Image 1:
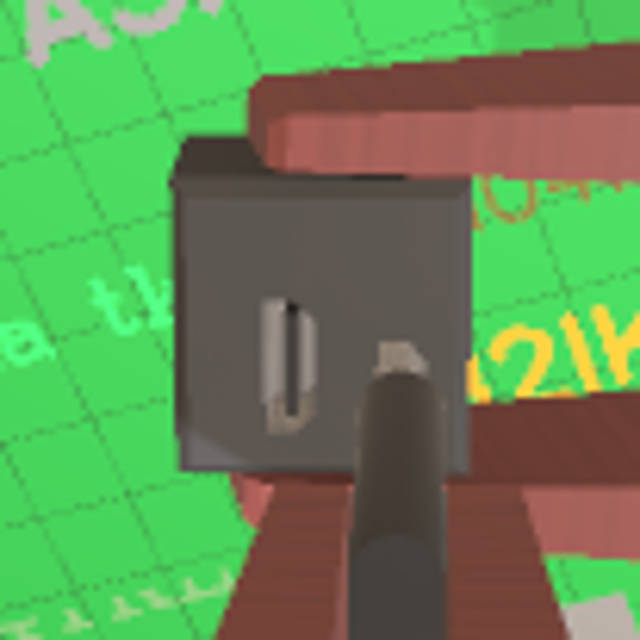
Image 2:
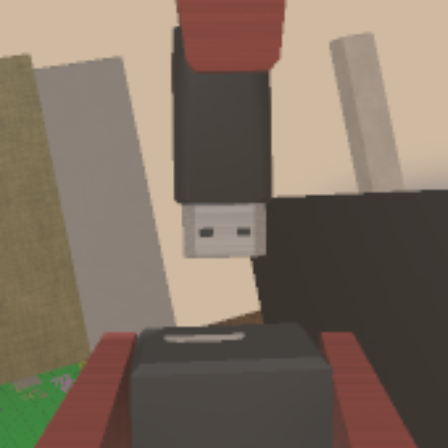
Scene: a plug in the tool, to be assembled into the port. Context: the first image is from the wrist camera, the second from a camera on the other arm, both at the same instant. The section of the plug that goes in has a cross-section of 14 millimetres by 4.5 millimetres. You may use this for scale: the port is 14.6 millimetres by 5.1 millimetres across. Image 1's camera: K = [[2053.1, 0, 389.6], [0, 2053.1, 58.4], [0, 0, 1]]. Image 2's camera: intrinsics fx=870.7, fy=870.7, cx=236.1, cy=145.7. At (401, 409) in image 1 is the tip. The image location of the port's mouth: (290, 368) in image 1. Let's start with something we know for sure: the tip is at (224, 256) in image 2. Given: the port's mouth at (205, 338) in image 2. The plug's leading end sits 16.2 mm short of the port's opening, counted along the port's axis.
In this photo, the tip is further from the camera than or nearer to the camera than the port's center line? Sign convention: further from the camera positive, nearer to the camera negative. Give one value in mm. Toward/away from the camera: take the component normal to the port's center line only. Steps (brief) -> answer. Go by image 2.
Image 2: tip at (224, 256), port at (205, 338)
Image 1: tip at (401, 409), port at (290, 368)
Let g be the gap along the axis, d the offset away from image 2's camera, and s the offset to the right in image 2
s ≈ 3.7 mm
In image 2 it looks 13.4 mm out along the axis: 0.98 g + 0.22 d = 13.4
In image 1 it looks 11.0 mm across the axis (right is positive): -0.99 d - 0.11 s = 11.0
Solving: g = 16.3 mm, d = -11.5 mm
Answer: -11.5
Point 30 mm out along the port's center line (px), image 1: (268, 508)
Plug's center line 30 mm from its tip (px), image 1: (397, 571)
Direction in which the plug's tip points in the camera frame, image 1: [0.02, -0.27, 0.96]
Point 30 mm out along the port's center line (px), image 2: (201, 172)
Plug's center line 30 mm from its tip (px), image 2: (221, 77)
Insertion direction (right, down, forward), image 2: [0.02, 1.00, 0.00]
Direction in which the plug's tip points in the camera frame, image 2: [0.02, 1.00, 0.00]
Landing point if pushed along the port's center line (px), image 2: (226, 352)
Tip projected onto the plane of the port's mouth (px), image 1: (403, 340)
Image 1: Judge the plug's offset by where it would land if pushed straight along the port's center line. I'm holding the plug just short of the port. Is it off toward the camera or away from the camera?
It's off toward the camera.
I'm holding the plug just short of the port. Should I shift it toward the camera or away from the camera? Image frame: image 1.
I should shift it away from the camera.
